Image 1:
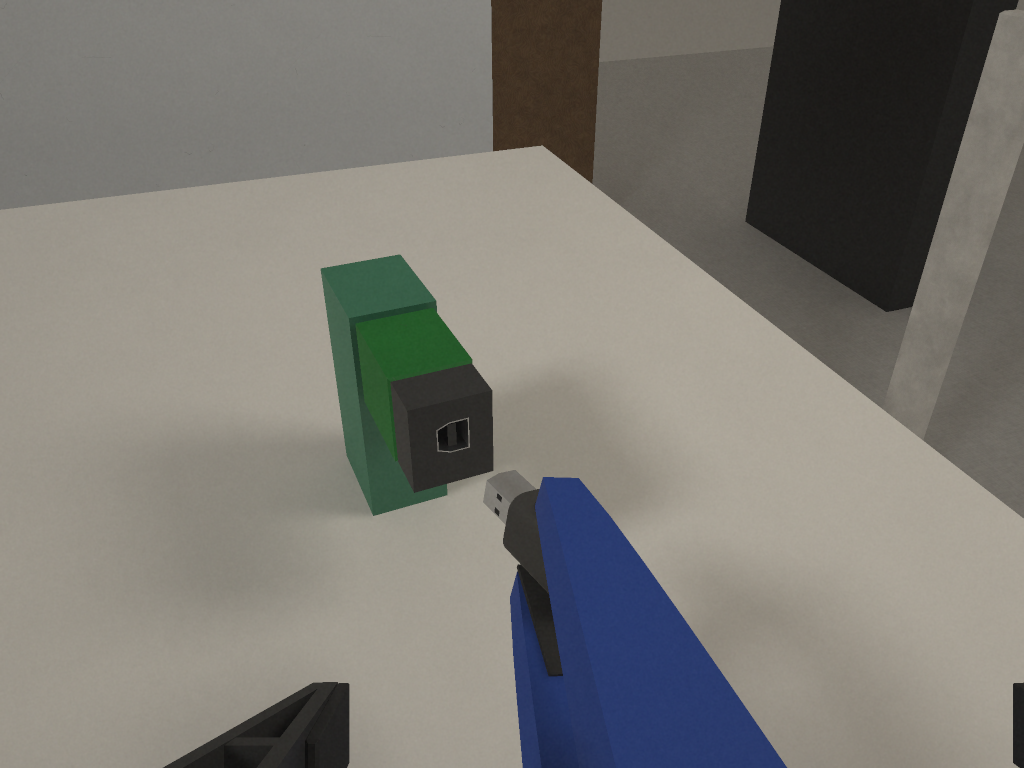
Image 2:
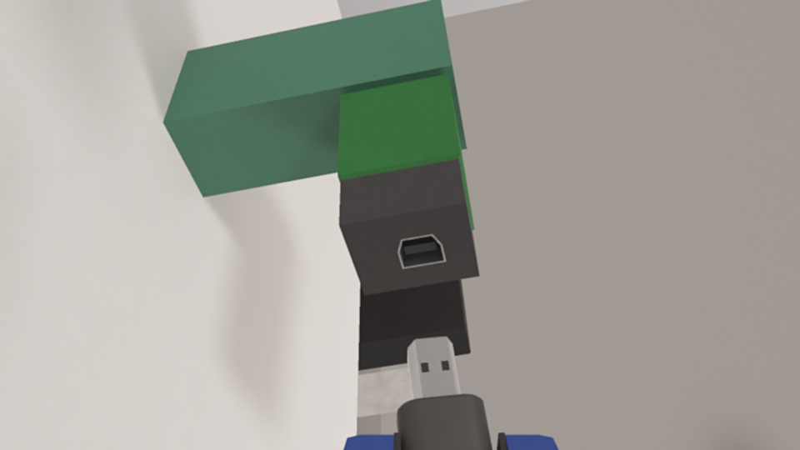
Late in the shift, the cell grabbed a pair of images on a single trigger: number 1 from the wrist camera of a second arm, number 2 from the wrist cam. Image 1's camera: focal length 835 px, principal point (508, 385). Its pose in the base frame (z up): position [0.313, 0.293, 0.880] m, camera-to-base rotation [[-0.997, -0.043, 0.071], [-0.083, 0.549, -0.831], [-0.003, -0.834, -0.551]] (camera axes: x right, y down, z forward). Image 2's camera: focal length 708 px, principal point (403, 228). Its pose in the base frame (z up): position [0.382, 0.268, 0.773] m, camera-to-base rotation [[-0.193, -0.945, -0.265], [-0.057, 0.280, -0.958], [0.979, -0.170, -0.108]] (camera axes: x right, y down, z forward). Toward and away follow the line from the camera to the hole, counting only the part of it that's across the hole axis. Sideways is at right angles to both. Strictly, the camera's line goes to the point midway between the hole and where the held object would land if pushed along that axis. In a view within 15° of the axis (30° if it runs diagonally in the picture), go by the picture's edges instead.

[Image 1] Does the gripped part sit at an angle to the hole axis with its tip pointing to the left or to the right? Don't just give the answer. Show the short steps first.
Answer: Tip at (498, 487)
10 mm back along its center line: (523, 512)
If it were straight, that would be at (516, 515)
The difference has a component of 7.9 px to the right
At about 4.75 px/mm, that's 7.9 / 4.75 = 1.7 mm
Its back end leans asin(1.7 / 10) = 10° that way, so its tip points to the left
Answer: left
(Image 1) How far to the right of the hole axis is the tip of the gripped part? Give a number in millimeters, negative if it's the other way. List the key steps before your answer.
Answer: Tip at (498, 487), hole at (453, 436)
Gap along the axis ≈ 21.3 mm
Pushed straight in, it lands at (463, 434)
Its miss has a component of 10.0 px to the right
Scale that way ≈ 4.2 px/mm
Offset = 10.0 / 4.2 = 2.4 mm
Answer: 2.4
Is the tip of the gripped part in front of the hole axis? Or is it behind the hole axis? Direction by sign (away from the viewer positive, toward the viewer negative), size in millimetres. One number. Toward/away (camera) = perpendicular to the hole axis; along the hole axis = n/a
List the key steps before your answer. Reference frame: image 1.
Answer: Image 1: tip at (498, 487), hole at (453, 436)
Image 2: tip at (429, 346), hole at (420, 251)
Let g be the gap along the axis, d the offset away from image 1's camera, and s the offset to the right in image 1
s ≈ 2.4 mm
In image 1 it looks 14.7 mm out along the axis: 0.65 g + 0.76 d - 0.01 s = 14.7
In image 2 it looks 0.2 mm across the axis (right is positive): -0.86 d + 0.51 s = 0.2
Solving: g = 21.3 mm, d = 1.2 mm
Answer: 1.2
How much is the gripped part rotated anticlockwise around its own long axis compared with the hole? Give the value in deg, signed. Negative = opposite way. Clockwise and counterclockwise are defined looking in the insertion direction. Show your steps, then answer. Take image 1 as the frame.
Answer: Across its tip, its midline runs from (484, 490) to (511, 484)
Matched to the hole, that would run from (484, 493) to (512, 481)
So it's rolled about 12° clockwise
Answer: -12
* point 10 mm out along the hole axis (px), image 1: (468, 460)
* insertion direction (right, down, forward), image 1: [-0.40, -0.50, 0.77]
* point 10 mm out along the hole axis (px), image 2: (423, 289)
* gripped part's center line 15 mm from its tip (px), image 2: (441, 427)
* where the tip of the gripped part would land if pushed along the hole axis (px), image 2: (422, 260)
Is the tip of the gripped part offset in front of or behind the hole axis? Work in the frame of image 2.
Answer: behind
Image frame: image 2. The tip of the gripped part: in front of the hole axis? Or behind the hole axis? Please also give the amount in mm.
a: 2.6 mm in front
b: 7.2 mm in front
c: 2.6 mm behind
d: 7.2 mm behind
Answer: c
